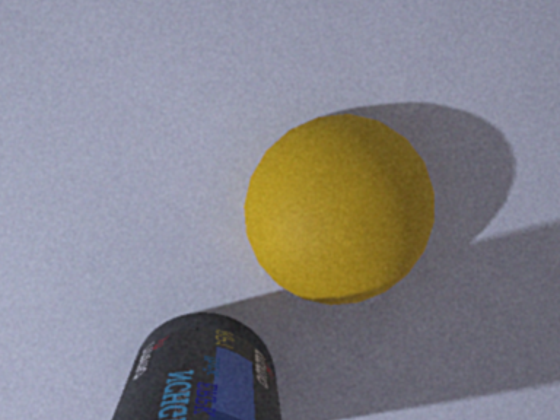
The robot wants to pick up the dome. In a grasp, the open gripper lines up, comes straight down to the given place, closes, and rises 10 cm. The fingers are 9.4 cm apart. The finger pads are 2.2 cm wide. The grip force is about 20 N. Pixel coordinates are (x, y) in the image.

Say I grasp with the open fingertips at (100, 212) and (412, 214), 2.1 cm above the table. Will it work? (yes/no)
no
